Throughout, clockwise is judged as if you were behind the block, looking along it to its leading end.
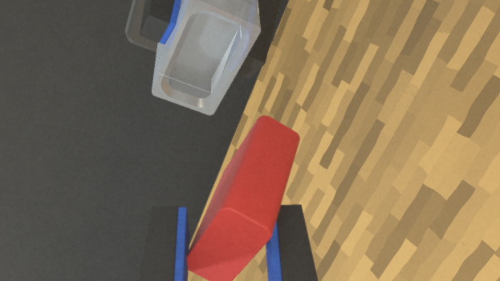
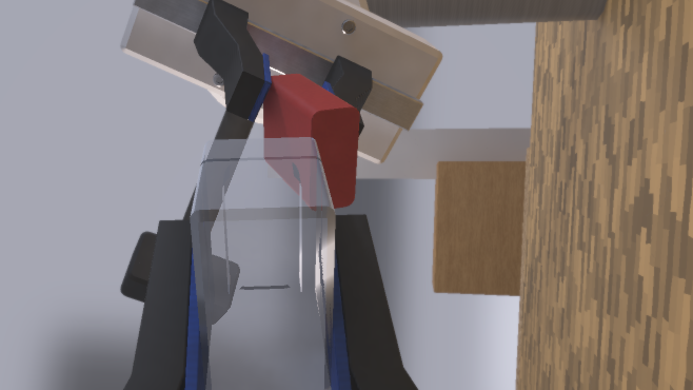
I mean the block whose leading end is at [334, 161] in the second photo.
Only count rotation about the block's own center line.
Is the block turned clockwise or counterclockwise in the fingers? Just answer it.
clockwise
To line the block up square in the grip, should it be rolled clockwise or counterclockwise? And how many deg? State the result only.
26.1° counterclockwise
